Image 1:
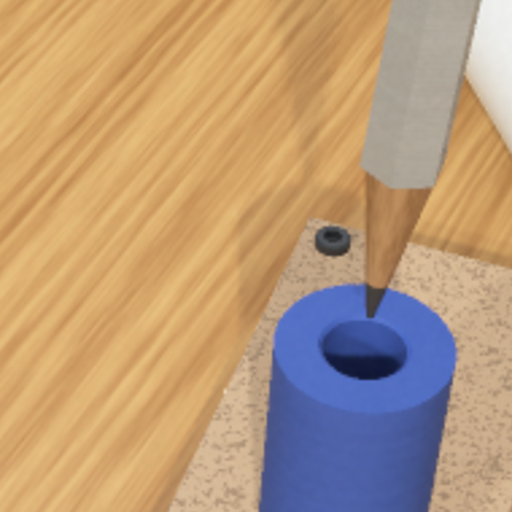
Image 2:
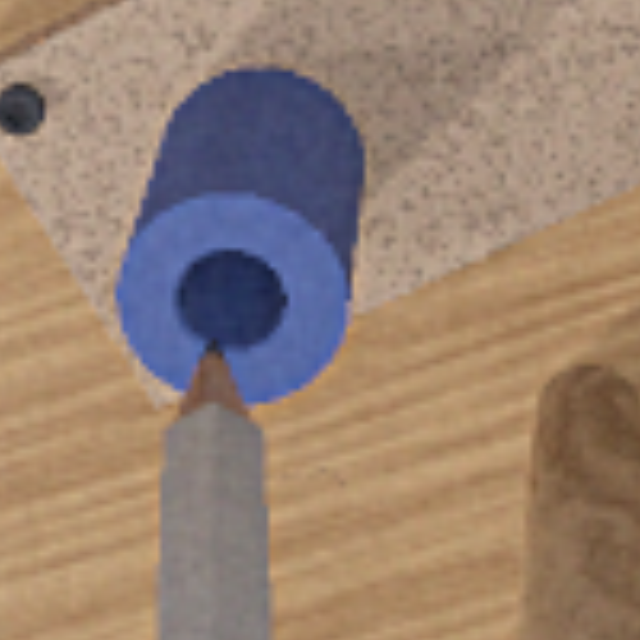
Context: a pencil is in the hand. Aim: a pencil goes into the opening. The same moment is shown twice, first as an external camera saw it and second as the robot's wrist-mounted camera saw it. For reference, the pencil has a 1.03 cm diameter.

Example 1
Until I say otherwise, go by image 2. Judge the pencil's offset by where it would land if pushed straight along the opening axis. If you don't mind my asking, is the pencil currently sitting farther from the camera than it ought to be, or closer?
farther
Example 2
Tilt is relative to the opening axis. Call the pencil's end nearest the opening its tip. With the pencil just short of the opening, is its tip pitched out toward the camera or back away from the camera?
Back away from the camera
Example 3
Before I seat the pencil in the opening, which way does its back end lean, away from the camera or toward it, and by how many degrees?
Toward the camera, by 1.6 degrees.
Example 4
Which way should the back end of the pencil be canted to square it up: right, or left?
It should be canted left.
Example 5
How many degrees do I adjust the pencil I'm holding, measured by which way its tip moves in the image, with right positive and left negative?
5.6°
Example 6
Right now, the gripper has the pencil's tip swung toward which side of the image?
Left
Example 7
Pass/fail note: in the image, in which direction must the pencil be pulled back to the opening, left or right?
Right
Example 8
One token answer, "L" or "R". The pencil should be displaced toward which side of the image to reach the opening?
R
